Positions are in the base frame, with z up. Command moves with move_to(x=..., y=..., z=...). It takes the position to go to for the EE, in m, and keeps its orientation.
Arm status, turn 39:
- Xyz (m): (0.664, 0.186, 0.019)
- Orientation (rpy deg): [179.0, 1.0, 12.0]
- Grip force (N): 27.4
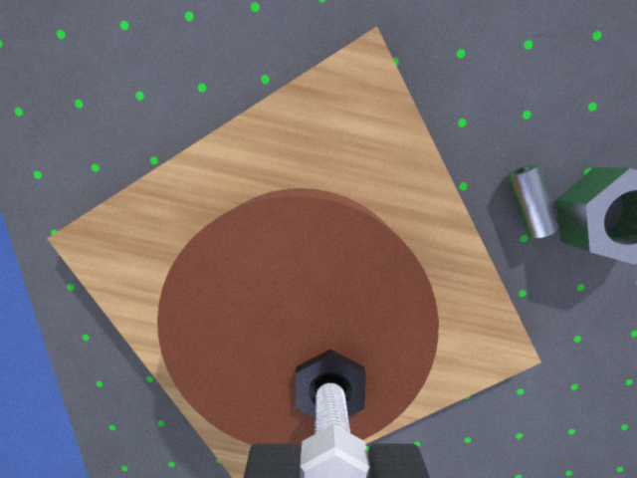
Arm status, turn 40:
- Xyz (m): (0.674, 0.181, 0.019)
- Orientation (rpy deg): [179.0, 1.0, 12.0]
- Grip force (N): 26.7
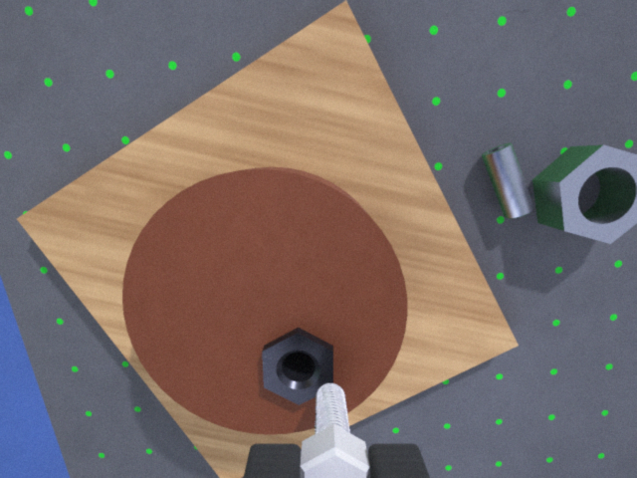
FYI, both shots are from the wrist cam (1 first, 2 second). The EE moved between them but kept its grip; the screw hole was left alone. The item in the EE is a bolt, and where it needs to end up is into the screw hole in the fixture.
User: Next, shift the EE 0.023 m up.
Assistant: move_to(x=0.674, y=0.181, z=0.042)

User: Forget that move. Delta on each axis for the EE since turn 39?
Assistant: (0.010, -0.005, 0.000)

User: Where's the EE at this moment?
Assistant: (0.674, 0.181, 0.019)
